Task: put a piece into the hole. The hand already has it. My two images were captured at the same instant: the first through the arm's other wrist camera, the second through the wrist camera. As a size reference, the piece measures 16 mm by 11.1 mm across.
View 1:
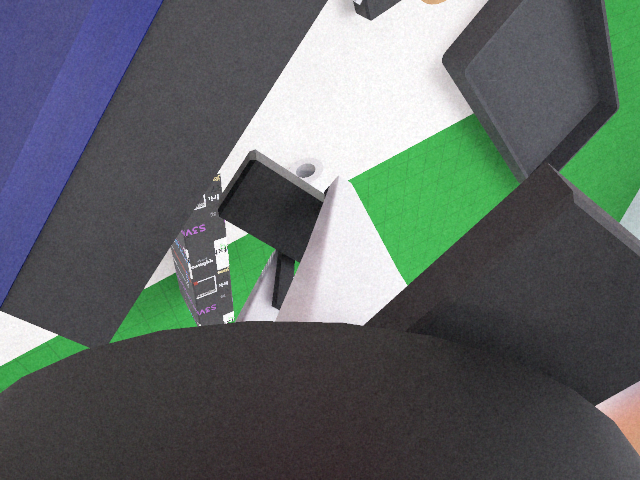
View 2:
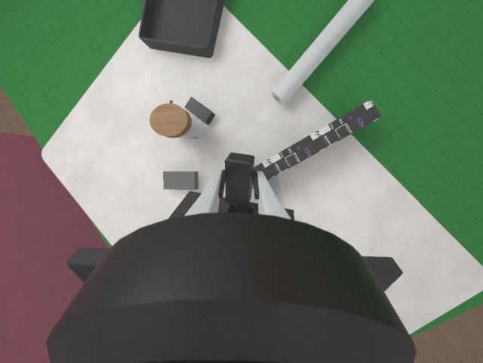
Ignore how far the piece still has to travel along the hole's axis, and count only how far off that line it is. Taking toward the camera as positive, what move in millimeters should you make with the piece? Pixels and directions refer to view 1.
2.8 mm
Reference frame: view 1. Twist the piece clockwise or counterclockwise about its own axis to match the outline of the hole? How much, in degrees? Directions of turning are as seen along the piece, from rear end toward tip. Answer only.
Counterclockwise, 2 degrees
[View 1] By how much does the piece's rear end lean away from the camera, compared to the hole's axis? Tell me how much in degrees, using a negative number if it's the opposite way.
-1
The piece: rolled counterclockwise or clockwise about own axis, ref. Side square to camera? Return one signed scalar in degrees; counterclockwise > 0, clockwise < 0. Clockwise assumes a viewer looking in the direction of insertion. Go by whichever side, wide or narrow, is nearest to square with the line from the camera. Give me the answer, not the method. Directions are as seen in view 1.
14
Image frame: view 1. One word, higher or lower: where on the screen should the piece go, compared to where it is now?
lower
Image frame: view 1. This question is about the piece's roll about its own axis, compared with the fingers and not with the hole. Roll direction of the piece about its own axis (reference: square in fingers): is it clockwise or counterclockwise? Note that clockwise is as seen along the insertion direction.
Clockwise
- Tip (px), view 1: (233, 179)
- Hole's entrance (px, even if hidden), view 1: (202, 178)
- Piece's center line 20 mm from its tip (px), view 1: (302, 221)
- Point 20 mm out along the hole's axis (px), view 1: (276, 221)
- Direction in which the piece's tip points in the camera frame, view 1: [-0.81, -0.48, -0.33]
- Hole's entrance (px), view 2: (240, 211)
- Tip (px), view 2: (238, 200)
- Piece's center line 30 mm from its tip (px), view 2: (239, 164)
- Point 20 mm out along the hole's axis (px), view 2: (241, 189)
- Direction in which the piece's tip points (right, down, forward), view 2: [-0.04, 0.82, 0.58]
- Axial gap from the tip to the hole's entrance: 6.6 mm
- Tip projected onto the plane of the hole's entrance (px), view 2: (238, 207)
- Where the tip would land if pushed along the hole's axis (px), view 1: (209, 164)
